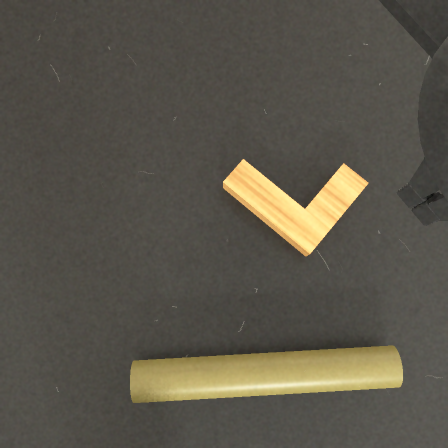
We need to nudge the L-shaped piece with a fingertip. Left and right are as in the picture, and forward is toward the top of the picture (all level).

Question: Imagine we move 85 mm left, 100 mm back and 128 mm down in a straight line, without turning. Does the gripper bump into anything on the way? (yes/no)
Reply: yes
